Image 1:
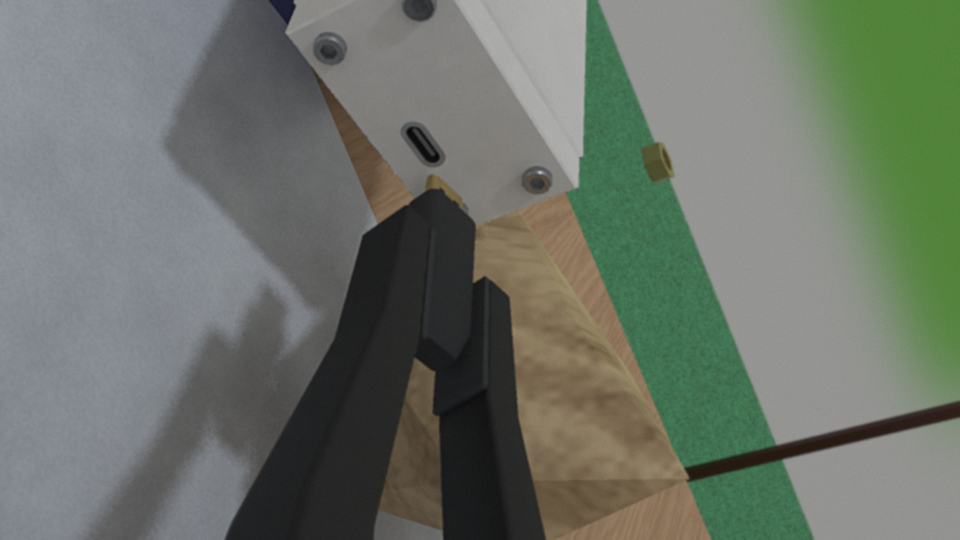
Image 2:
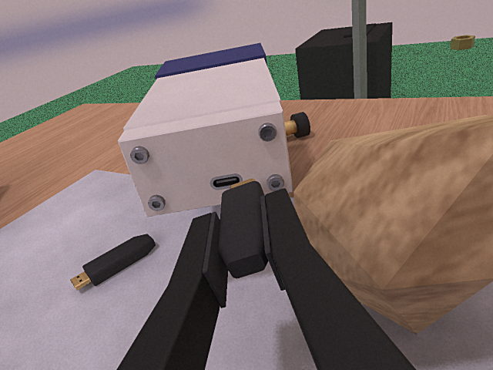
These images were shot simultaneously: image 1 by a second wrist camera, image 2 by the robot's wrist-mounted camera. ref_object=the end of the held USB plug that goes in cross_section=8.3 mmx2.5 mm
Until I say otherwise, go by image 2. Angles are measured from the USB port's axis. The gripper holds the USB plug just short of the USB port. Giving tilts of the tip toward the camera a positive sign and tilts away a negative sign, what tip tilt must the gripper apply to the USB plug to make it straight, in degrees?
+4°
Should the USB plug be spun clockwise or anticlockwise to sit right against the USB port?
clockwise
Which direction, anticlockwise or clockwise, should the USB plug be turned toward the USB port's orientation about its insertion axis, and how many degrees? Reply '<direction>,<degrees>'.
clockwise,10
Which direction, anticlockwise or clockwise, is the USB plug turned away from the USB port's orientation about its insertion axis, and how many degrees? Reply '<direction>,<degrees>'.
anticlockwise,10
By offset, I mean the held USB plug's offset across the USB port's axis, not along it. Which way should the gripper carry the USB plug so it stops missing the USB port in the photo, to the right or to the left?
It should carry it to the left.
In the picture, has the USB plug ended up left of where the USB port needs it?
No
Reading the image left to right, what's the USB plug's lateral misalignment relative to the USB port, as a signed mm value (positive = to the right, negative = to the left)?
+5.2 mm
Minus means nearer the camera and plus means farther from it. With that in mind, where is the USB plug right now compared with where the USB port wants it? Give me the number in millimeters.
-3.0 mm
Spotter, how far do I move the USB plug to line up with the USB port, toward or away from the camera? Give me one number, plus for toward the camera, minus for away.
-3.0 mm
